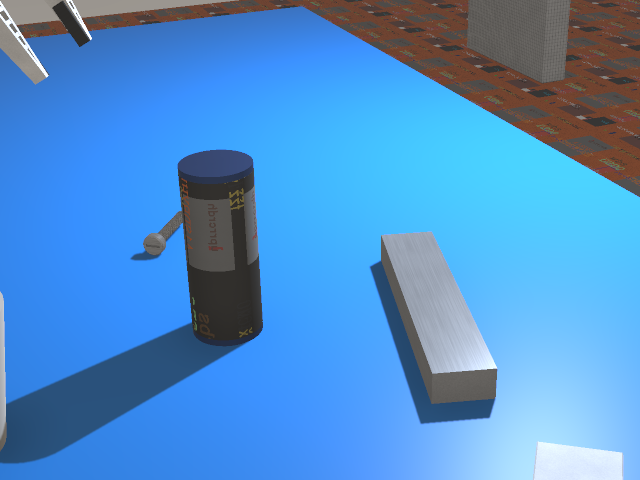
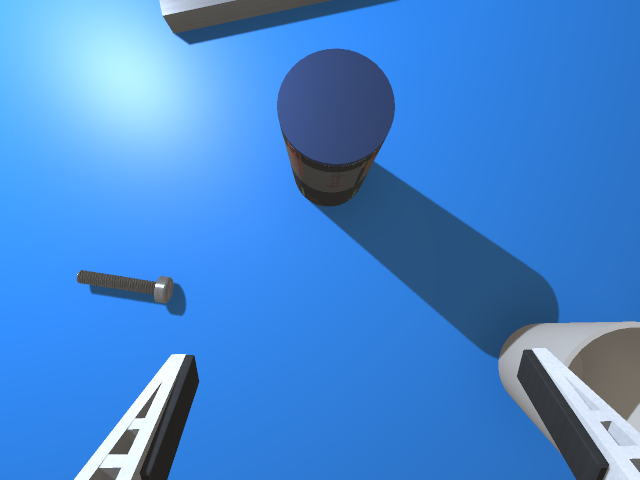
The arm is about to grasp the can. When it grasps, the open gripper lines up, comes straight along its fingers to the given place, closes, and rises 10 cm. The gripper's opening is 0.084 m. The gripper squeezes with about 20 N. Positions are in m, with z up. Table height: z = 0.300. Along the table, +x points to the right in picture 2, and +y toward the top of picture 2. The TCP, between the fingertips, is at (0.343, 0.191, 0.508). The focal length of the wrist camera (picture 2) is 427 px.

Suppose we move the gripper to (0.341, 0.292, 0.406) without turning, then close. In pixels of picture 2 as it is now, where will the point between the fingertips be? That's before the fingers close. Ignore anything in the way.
(334, 119)

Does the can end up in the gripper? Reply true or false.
true
